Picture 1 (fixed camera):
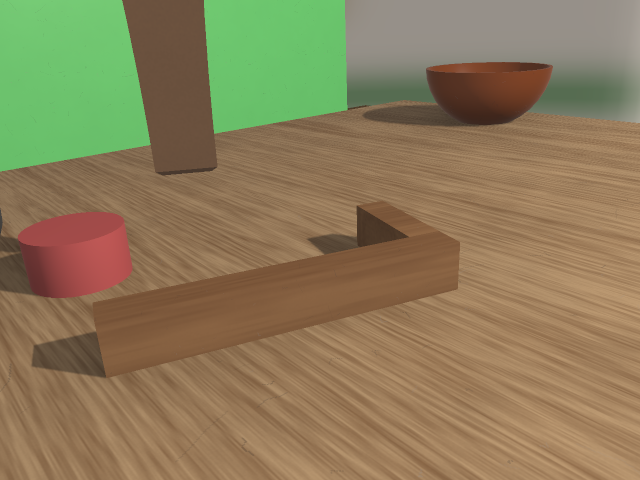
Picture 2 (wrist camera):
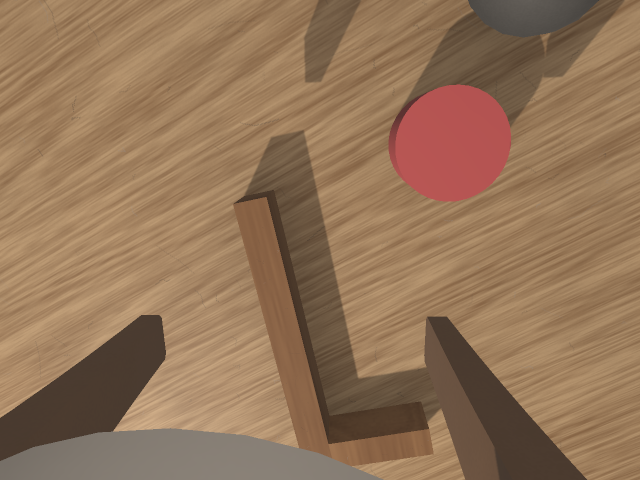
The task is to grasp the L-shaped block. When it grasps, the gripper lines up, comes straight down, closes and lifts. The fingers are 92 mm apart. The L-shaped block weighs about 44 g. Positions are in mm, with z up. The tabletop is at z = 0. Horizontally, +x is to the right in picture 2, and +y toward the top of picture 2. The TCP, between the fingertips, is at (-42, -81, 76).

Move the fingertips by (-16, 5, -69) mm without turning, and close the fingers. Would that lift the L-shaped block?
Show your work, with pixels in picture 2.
Open fingertips: (185, 262) and (365, 262)
Their height above the table: 7 mm
Way in: clear.
The fingers overlap it by 16 mm from their tips.
Width at the pads: 19 mm
Once gripped, the pads press on it head-on.
Weight: about 44 g
Center of mass: (314, 362), 58 mm horizontally from the middle of where it's gripped
The pads can hold that.
Answer: Yes

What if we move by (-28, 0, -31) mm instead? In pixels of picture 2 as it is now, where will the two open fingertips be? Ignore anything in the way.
(127, 300) and (342, 300)

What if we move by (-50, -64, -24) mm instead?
(90, 435) and (292, 439)

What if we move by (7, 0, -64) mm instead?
(228, 275) and (414, 275)

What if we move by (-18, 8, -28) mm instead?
(146, 285) and (368, 285)
